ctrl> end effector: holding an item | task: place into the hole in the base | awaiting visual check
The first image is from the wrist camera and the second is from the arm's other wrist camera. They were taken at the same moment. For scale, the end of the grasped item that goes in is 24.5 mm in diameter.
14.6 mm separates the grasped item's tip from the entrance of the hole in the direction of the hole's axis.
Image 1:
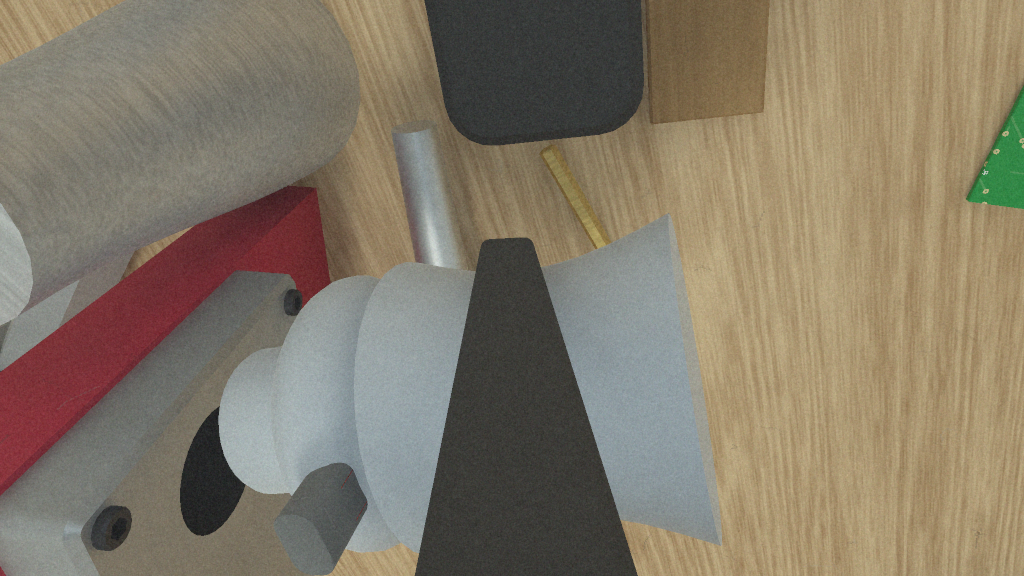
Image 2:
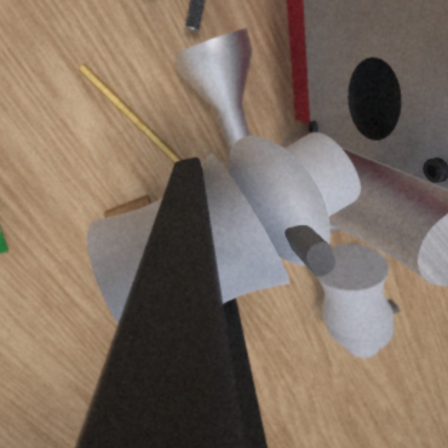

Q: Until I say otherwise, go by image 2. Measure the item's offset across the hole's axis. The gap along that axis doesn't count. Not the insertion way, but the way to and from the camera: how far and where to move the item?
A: 2.2 mm closer to the camera
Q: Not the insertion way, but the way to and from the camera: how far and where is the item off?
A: 2.2 mm too far from the camera
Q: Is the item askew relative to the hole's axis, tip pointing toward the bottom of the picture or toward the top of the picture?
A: Up
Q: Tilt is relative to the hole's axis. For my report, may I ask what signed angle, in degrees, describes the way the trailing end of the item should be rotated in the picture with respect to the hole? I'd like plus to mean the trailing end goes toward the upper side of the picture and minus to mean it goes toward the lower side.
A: +18°
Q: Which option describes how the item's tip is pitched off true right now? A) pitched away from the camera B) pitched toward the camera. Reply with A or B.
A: B
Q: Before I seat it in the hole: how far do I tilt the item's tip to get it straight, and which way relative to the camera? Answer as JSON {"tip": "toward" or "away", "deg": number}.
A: {"tip": "away", "deg": 2}
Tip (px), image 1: x=269, y=419
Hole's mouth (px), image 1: x=220, y=467
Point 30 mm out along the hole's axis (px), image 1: x=371, y=484
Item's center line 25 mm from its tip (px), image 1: x=398, y=405
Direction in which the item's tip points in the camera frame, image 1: [-0.94, 0.16, 0.29]
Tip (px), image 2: x=333, y=165
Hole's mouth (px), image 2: x=371, y=100
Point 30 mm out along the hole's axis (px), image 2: x=277, y=119
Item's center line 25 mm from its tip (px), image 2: x=263, y=206
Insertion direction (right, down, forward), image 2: [0.97, -0.22, 0.09]
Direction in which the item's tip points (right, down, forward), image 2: [0.86, -0.50, 0.03]
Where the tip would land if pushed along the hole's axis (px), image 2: x=377, y=155
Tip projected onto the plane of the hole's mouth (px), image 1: x=189, y=411
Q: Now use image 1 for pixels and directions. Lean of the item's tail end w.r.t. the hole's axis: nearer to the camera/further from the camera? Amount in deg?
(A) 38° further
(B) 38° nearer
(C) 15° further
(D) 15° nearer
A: D
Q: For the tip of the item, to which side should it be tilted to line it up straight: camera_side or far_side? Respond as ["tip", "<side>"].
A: ["tip", "camera_side"]
